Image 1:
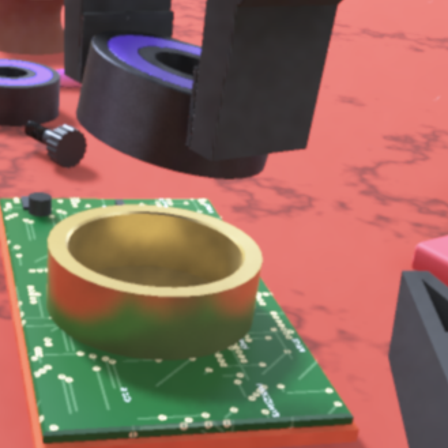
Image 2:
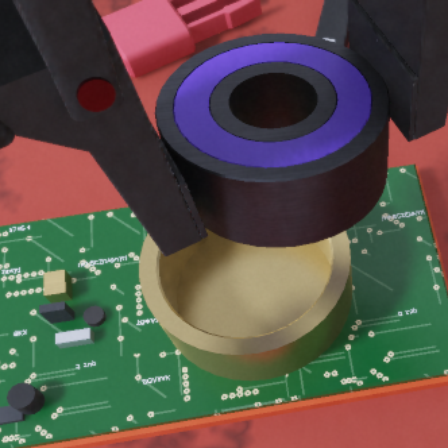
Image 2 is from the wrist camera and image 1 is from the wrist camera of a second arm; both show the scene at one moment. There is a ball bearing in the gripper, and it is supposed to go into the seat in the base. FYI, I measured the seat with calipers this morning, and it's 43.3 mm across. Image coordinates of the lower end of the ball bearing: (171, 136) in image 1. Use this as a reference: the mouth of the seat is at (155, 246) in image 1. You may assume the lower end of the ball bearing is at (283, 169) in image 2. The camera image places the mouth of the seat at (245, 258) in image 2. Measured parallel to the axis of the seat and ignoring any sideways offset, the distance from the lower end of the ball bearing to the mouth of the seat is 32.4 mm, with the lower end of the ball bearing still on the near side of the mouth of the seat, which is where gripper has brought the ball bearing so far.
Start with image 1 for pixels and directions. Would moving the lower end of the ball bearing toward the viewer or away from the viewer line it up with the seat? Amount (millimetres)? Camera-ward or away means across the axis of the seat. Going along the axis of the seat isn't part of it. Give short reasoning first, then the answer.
Image 1: bottom at (171, 136), seat at (155, 246)
Image 2: bottom at (283, 169), seat at (245, 258)
Let g be the gap along the axis, d the offset away from image 1's camera, and s the offset to the right in image 1
s ≈ 1.3 mm
In image 1 it looks 23.8 mm out along the axis: 0.91 g + 0.41 d = 23.8
In image 2 it looks 13.1 mm across the axis (right is positive): -0.91 d + 0.41 s = 13.1
Solving: g = 32.4 mm, d = -13.8 mm
So: away, 13.8 mm

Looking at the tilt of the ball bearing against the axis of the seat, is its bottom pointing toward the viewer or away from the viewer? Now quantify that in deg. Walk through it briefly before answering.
If it were straight, the ball bearing would be seen about 72° from end-on
It's seen about 73° from end-on
Its tail end leans 73 - 72 = 1° away from the viewer, so its bottom points toward the viewer
So: toward, 1 degree
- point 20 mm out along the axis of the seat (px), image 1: (163, 169)
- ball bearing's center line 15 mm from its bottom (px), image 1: (190, 69)
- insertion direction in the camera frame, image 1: [-0.10, 0.86, 0.50]
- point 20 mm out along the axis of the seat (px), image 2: (227, 208)
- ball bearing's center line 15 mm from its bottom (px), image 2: (273, 103)
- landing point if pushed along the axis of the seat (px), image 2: (300, 257)
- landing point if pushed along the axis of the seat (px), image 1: (159, 271)

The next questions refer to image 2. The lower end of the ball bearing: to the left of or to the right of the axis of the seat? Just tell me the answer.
right

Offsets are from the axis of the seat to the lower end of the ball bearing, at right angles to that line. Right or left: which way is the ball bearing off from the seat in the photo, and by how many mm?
Right, 13.4 mm
